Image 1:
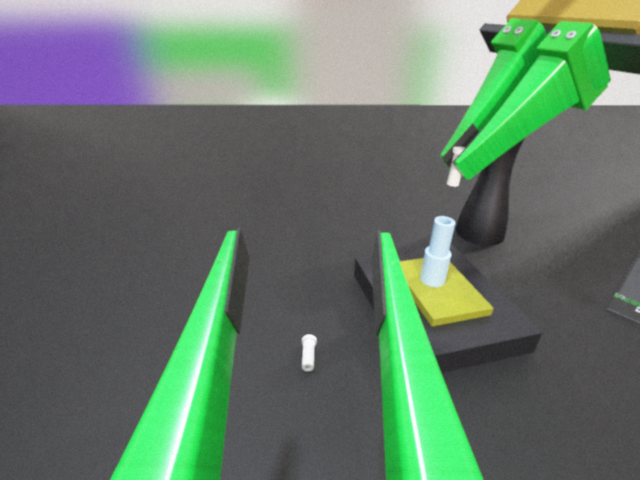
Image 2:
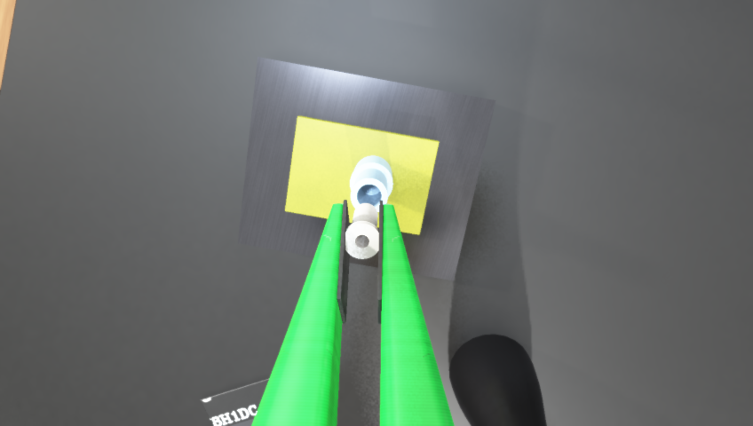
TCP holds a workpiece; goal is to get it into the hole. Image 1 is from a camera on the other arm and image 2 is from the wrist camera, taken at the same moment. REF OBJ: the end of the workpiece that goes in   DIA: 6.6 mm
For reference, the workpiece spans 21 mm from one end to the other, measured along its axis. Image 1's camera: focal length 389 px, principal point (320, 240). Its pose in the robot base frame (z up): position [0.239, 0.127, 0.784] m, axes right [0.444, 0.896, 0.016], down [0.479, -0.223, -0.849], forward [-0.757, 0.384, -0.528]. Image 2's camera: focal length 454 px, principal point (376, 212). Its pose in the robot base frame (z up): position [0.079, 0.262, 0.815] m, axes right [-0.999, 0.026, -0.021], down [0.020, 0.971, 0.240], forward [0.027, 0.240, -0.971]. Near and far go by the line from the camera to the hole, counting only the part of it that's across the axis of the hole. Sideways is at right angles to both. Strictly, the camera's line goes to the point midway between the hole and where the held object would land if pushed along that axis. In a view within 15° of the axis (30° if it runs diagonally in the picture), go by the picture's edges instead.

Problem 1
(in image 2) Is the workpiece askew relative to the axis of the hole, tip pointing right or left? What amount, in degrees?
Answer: Left, 0.1 degrees
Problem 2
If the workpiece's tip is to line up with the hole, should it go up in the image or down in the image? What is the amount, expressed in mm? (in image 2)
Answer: 0 mm
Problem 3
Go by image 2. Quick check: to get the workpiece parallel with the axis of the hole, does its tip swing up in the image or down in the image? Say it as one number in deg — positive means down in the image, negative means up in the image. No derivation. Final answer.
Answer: 3.3
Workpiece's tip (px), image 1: (452, 184)
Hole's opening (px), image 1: (444, 221)
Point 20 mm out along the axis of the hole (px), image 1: (451, 191)
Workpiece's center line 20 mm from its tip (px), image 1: (461, 150)
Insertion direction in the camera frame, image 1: [-0.02, 0.85, 0.53]
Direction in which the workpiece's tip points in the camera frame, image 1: [-0.07, 0.86, 0.51]
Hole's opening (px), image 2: (369, 196)
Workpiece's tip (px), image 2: (365, 214)
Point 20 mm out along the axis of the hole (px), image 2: (366, 210)
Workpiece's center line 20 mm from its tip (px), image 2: (362, 239)
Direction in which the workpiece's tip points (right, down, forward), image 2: [0.02, -0.30, 0.95]
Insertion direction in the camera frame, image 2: [0.02, -0.24, 0.97]
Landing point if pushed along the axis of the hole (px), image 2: (369, 196)
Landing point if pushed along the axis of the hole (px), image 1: (444, 221)
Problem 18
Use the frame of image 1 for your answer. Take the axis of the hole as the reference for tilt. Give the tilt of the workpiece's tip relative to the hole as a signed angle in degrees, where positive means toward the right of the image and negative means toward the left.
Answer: -2.3°
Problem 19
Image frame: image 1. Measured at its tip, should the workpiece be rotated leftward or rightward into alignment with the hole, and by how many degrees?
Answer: Rightward, 2.3°
